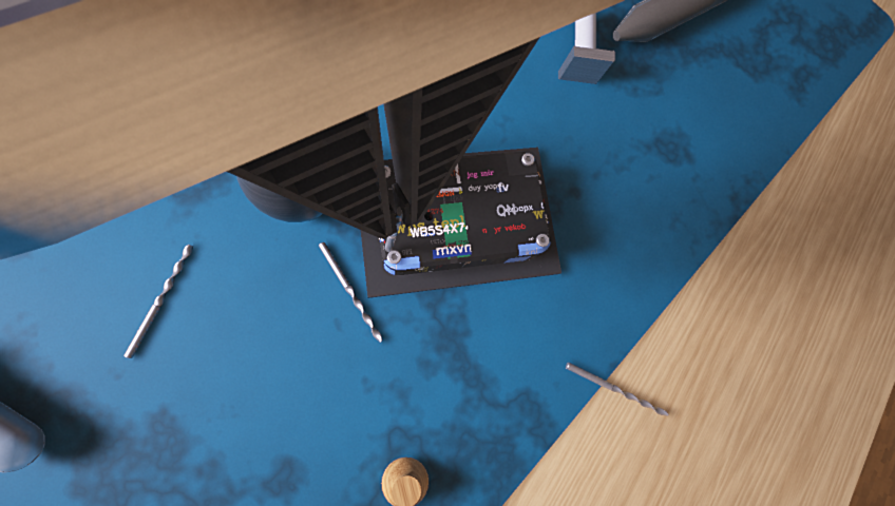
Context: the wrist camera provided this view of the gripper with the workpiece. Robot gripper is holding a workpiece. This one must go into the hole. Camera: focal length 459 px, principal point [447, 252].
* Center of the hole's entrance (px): [428, 216]
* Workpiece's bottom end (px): [388, 248]
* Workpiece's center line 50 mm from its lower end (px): [397, 216]
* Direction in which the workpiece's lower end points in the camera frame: [-0.18, 0.20, 0.96]
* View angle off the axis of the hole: 17 deg
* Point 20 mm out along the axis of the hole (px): [432, 203]
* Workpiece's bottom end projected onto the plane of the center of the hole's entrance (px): [388, 250]

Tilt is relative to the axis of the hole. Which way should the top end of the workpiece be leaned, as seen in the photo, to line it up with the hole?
Left

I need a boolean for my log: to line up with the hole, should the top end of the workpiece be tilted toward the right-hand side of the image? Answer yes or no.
no

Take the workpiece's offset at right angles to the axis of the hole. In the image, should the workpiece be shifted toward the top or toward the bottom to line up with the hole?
Toward the top

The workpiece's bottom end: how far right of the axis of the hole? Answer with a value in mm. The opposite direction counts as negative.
-17.9

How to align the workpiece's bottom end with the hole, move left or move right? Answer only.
Right
